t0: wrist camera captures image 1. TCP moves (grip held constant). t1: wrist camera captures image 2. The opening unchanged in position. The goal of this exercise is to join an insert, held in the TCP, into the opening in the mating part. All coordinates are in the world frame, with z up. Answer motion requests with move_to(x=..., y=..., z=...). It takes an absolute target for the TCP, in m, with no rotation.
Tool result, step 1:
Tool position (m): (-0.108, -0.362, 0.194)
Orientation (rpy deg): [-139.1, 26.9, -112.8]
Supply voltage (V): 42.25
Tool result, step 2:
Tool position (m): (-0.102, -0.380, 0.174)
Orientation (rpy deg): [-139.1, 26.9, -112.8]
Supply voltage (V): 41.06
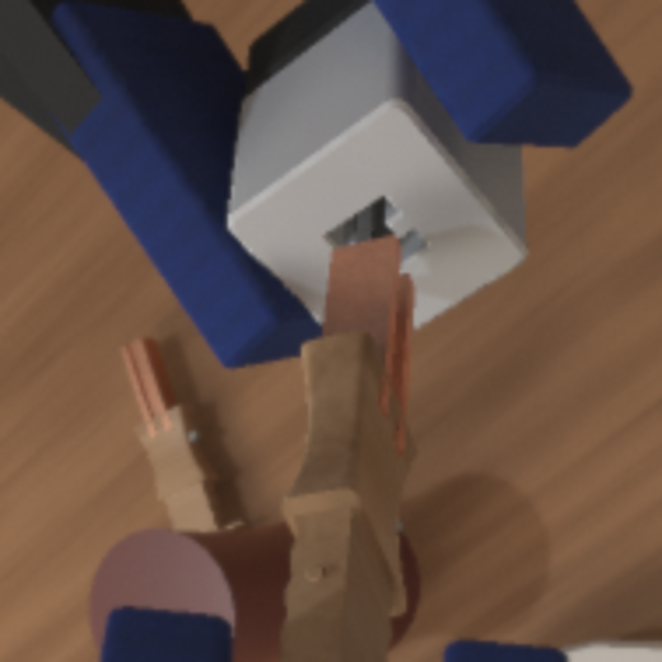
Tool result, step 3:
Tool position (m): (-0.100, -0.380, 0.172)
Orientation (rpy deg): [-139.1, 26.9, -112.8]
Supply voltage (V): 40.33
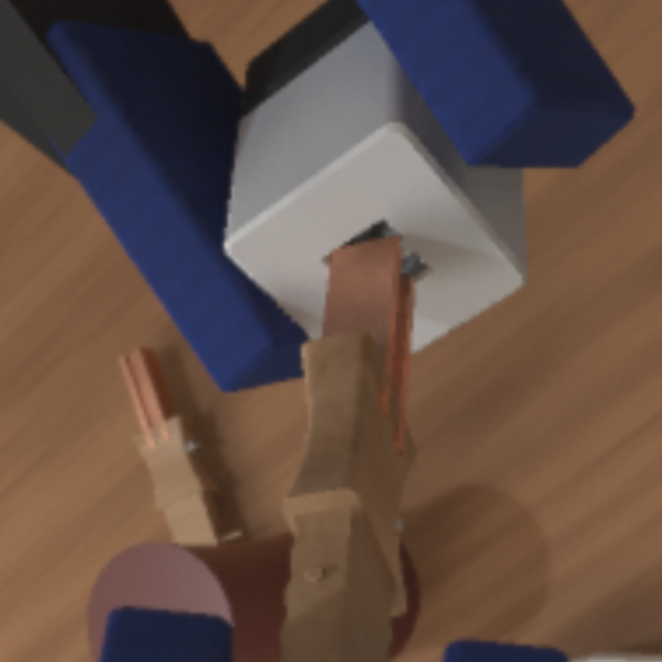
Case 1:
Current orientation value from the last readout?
[-139.1, 26.9, -112.8]
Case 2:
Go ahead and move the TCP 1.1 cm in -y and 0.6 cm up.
move_to(x=-0.100, y=-0.391, z=0.178)
